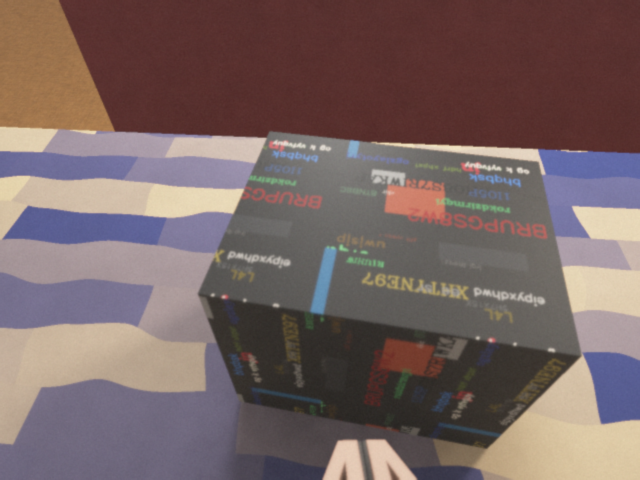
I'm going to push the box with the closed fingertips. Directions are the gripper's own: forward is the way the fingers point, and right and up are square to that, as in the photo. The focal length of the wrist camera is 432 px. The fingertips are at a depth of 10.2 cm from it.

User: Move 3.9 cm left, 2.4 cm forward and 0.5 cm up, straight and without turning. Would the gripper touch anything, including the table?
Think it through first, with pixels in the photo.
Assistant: Path of the gripper's tip: (361, 472) to (218, 400)
Height above the table: 6.9 cm to 5.8 cm
Nothing is in the way.
Answer: No
